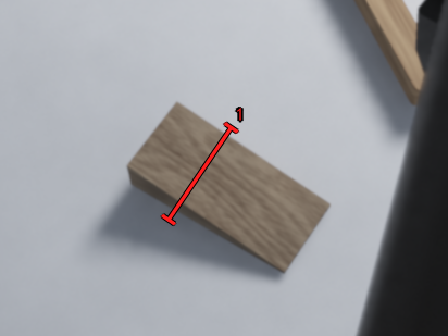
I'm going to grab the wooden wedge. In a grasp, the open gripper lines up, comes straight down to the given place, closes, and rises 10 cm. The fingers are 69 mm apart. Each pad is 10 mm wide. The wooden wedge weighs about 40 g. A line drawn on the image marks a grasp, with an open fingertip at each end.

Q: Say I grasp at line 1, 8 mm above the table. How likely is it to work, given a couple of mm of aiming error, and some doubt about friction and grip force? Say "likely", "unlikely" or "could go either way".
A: likely
